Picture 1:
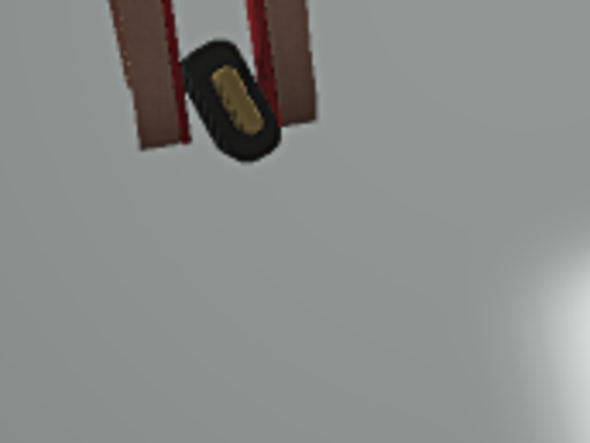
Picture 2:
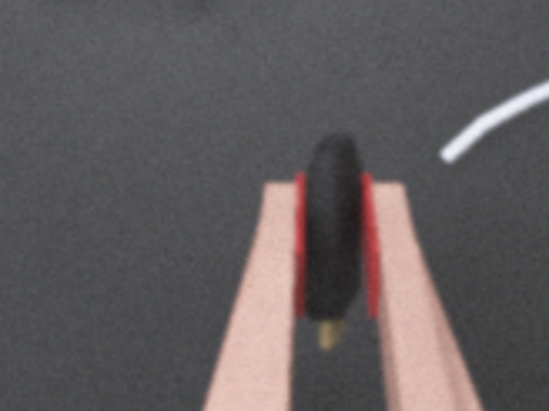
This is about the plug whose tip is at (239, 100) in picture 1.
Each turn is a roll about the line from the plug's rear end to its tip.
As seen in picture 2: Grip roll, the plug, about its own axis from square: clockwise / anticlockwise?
Clockwise
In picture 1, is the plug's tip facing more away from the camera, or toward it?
Toward
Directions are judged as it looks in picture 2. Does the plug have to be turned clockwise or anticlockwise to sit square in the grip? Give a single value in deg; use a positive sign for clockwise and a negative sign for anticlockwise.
-20
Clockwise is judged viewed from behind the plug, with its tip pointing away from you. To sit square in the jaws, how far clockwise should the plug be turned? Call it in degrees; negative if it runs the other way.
-20
